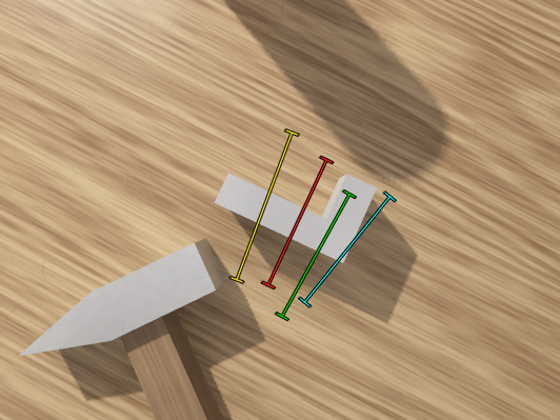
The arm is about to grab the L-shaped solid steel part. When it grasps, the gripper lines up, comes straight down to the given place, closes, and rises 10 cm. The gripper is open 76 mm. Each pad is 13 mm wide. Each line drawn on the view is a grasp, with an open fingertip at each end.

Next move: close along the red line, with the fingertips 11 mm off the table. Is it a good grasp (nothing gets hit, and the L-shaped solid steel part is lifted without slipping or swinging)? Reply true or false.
true
